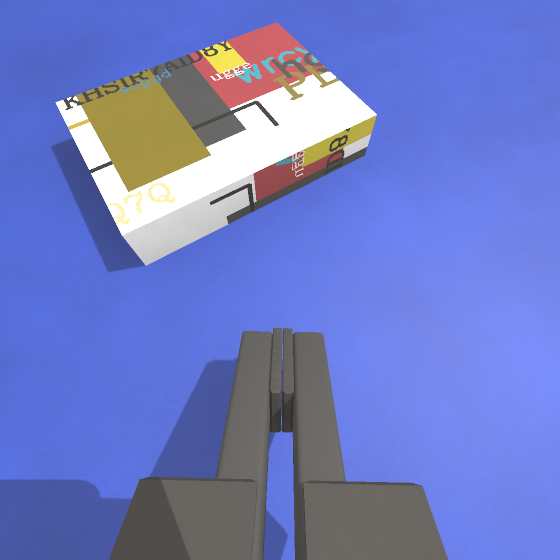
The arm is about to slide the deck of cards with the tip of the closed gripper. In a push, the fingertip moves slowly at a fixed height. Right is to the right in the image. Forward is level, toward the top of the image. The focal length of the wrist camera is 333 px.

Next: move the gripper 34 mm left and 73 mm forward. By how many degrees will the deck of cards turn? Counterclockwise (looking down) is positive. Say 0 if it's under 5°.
-22
